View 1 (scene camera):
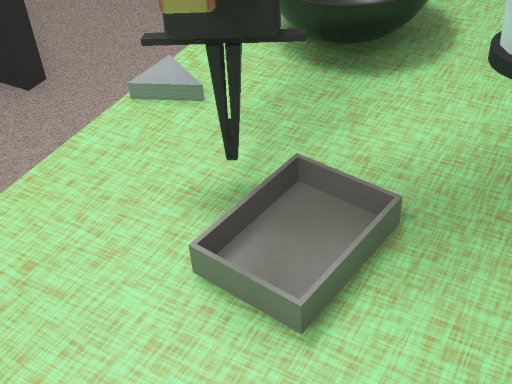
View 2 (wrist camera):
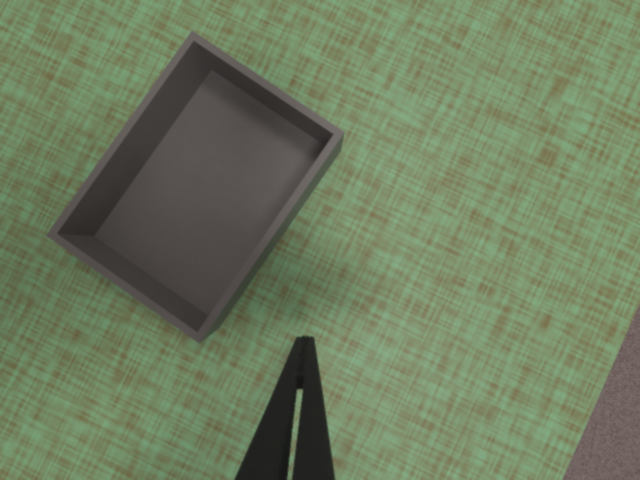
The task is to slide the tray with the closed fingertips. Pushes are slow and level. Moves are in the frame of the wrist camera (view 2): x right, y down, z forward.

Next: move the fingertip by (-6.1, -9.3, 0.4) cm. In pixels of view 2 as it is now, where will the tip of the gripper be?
(190, 164)

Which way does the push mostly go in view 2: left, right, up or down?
up

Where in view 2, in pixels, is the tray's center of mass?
(209, 191)

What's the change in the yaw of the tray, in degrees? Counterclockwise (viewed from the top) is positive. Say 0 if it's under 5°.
0
